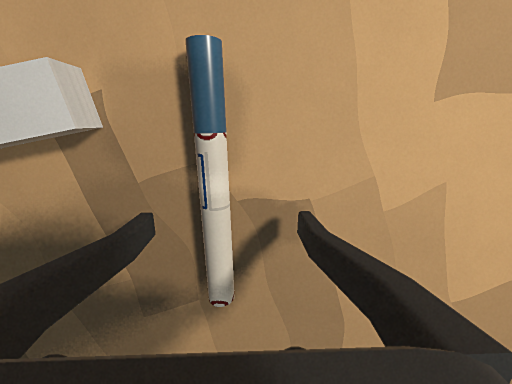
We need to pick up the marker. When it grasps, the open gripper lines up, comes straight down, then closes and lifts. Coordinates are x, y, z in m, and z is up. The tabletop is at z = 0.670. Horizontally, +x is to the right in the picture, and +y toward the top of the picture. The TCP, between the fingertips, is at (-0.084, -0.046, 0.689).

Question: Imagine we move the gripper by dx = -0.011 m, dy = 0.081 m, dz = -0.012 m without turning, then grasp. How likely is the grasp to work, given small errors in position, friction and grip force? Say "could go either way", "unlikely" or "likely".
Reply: likely
